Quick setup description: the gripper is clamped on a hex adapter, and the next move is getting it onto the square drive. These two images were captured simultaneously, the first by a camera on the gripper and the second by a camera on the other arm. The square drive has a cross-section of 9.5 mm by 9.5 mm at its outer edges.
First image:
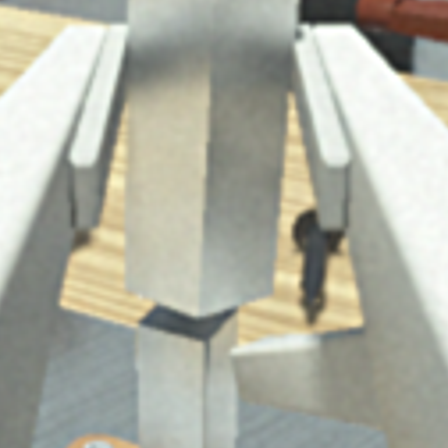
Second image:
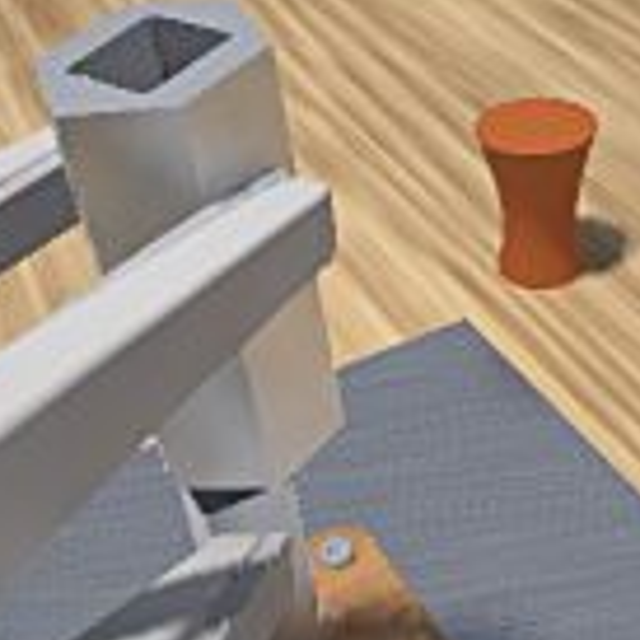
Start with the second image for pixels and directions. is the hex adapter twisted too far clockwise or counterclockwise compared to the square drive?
counterclockwise
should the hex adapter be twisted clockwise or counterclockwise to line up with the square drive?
clockwise
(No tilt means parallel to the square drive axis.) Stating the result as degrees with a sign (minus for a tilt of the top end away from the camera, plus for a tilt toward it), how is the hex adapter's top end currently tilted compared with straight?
+4.0°
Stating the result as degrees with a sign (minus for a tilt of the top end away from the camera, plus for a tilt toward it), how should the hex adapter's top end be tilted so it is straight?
-4.0°
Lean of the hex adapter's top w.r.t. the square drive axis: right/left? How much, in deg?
1.8° left
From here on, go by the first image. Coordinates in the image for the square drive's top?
(188, 314)
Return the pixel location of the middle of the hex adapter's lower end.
(198, 271)
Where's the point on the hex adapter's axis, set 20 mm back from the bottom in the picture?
(206, 121)
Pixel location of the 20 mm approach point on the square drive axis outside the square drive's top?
(189, 162)
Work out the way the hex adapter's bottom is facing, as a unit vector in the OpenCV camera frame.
[-0.05, 0.93, 0.36]
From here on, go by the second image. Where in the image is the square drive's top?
(230, 470)
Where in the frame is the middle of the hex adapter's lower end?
(245, 424)
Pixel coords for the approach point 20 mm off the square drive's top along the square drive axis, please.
(190, 304)
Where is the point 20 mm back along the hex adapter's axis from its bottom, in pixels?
(201, 261)
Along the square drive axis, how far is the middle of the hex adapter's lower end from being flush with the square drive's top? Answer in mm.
4.8 mm
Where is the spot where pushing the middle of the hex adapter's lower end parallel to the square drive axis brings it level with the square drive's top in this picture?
(254, 461)
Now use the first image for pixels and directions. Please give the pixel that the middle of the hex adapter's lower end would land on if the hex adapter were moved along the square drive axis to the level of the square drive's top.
(198, 305)
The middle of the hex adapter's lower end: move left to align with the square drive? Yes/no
yes
